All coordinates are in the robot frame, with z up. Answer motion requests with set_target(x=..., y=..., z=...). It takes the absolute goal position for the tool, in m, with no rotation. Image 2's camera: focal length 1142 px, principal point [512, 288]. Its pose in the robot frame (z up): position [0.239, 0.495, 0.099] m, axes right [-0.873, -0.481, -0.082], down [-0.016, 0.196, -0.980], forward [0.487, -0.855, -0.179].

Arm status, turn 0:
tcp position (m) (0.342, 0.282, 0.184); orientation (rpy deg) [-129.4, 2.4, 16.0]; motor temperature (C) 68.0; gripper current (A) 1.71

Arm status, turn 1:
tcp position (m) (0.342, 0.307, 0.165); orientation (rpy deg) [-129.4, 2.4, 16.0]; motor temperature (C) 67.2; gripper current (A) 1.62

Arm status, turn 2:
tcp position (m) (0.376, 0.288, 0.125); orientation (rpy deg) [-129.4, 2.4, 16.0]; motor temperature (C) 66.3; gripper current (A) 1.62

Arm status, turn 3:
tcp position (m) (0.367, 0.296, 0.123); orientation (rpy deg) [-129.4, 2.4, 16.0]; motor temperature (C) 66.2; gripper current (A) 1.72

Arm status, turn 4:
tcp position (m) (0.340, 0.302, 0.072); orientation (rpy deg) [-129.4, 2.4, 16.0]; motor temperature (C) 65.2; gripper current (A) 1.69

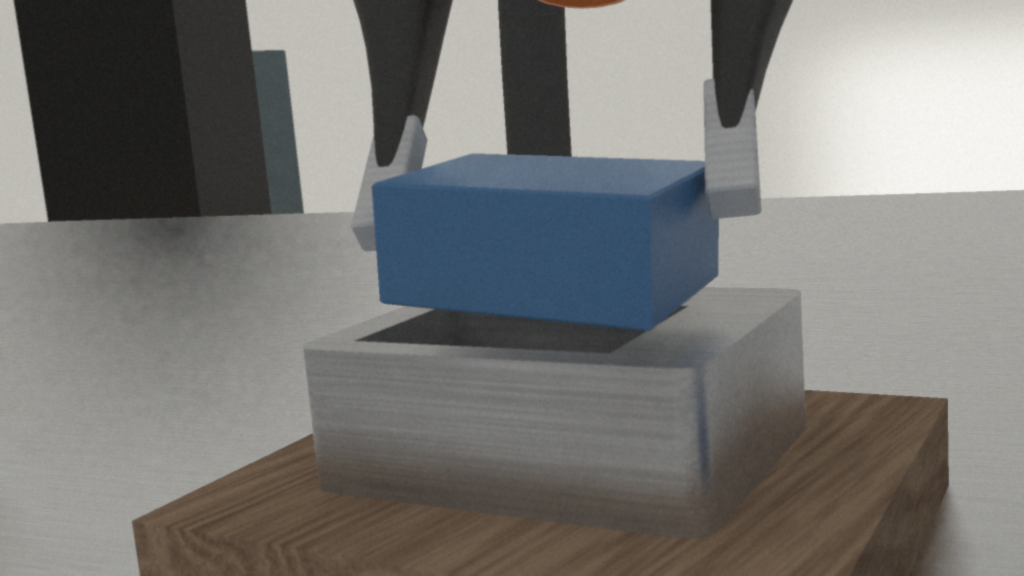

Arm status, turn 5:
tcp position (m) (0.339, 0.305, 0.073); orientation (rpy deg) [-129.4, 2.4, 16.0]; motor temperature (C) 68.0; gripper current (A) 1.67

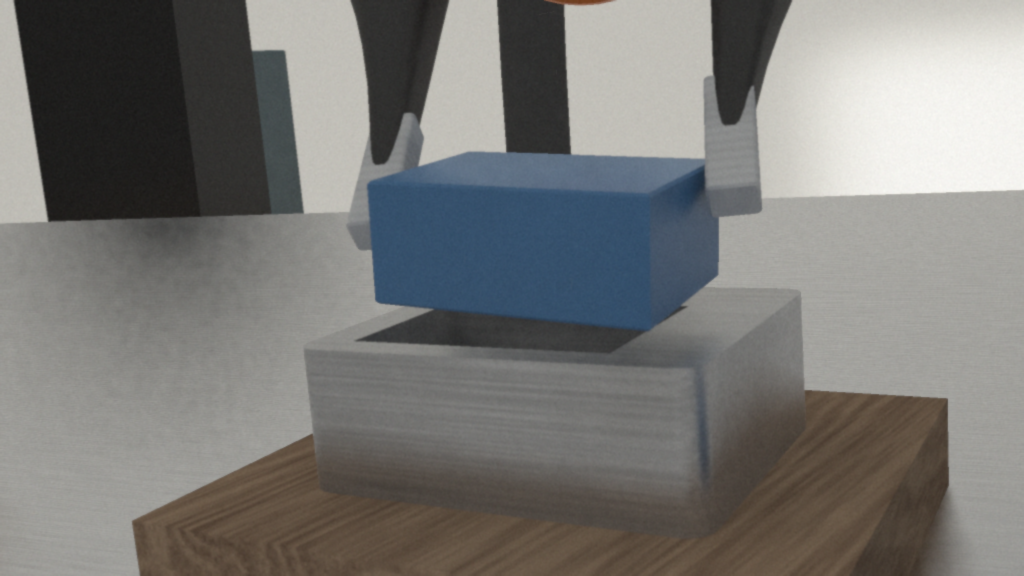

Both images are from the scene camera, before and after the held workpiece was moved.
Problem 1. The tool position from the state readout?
(0.339, 0.305, 0.073)
